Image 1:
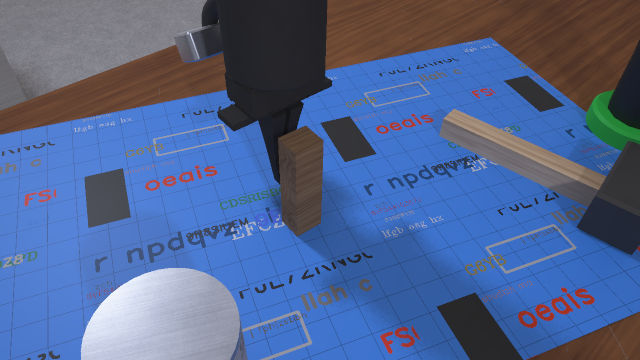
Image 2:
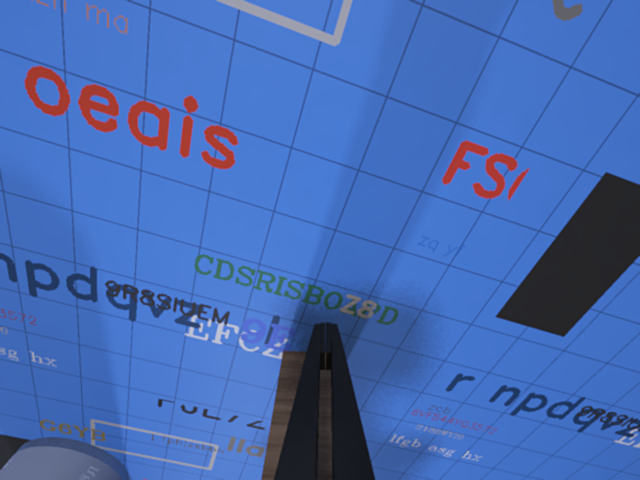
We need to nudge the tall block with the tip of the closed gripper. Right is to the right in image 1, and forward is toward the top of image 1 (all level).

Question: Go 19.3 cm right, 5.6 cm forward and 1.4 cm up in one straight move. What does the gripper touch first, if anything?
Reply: Nothing
